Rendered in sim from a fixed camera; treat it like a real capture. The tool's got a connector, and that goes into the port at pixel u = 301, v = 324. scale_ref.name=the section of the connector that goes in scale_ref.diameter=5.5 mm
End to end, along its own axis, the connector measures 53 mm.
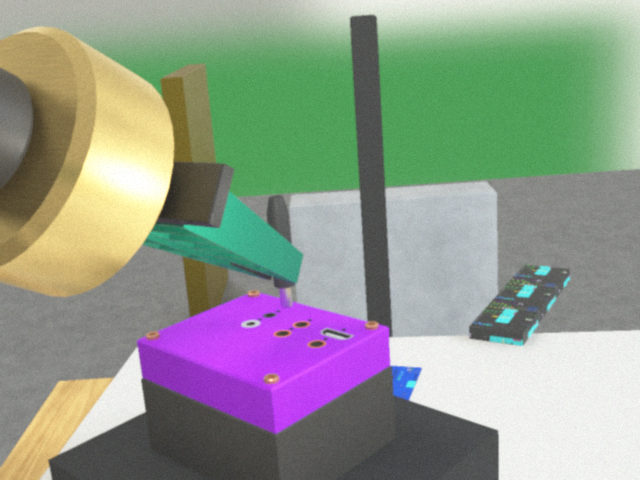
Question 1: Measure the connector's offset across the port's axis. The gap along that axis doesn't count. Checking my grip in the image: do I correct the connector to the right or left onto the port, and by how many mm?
Right, 6.0 mm
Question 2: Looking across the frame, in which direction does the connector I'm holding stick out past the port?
To the left.
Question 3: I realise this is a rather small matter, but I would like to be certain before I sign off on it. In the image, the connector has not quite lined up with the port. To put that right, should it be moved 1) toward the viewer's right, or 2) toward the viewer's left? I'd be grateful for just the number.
1
